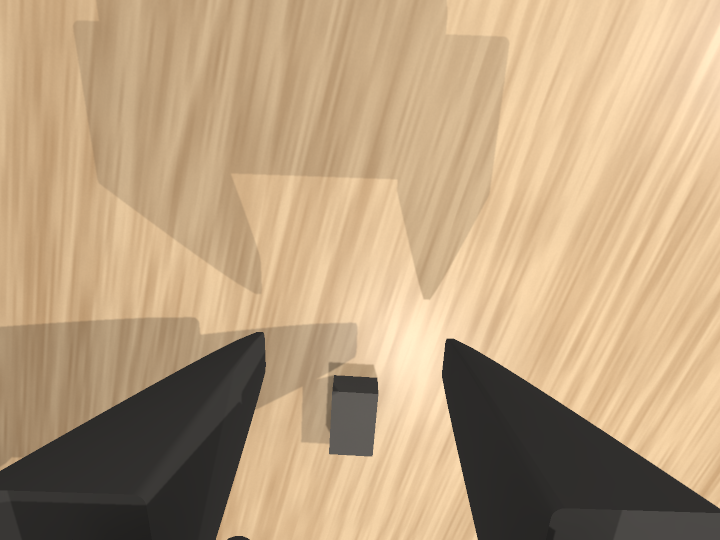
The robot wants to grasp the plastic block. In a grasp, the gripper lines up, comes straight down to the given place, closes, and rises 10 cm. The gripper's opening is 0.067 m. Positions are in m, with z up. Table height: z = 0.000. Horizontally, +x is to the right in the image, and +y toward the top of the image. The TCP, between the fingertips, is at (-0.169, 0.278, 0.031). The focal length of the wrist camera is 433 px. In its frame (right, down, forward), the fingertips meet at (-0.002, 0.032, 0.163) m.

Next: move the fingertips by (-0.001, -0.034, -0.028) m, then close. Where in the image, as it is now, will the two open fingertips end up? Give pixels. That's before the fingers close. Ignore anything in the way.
(281, 386) and (426, 390)

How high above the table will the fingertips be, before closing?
0.003 m

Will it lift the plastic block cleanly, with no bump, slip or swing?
Yes
